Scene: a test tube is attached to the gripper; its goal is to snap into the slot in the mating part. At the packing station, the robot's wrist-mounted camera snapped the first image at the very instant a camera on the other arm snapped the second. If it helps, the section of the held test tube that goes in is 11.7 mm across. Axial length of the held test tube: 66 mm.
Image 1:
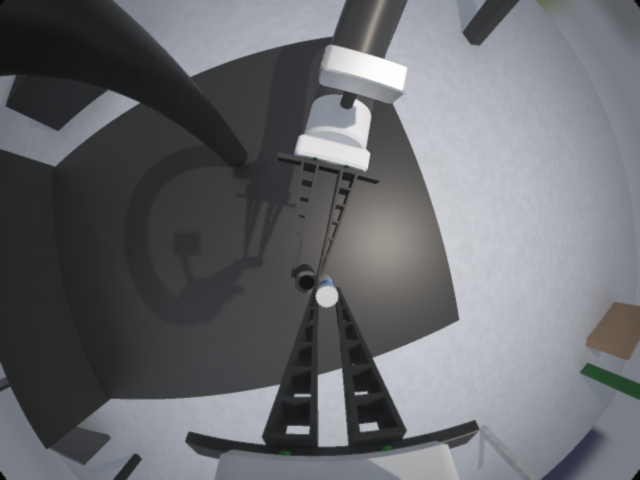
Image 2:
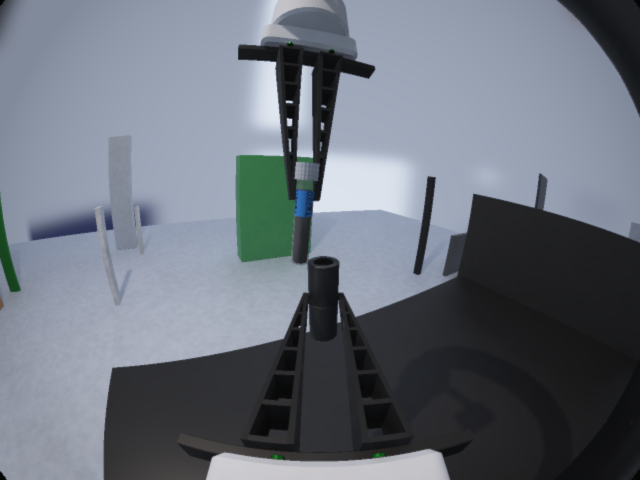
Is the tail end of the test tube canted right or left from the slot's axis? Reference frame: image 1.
Left
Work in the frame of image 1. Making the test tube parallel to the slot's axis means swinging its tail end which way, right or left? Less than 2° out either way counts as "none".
Right
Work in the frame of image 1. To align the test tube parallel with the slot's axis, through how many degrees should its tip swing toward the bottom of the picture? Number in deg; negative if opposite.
-0.1
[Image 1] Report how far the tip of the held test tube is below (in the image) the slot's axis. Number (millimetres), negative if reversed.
-2.1
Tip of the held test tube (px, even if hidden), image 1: (325, 280)
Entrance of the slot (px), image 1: (306, 282)
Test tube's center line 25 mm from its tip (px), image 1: (325, 285)
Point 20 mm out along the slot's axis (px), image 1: (307, 286)
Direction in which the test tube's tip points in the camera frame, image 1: [0.01, 0.01, 1.00]
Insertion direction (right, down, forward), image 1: [-0.09, 0.00, 1.00]
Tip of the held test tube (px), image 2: (299, 262)
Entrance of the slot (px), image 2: (323, 261)
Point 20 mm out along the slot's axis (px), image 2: (323, 233)
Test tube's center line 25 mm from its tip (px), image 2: (302, 226)
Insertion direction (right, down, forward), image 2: [0.00, 0.96, 0.28]
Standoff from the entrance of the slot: 1.6 mm
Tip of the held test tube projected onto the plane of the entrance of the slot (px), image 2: (299, 264)
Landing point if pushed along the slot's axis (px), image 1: (325, 280)
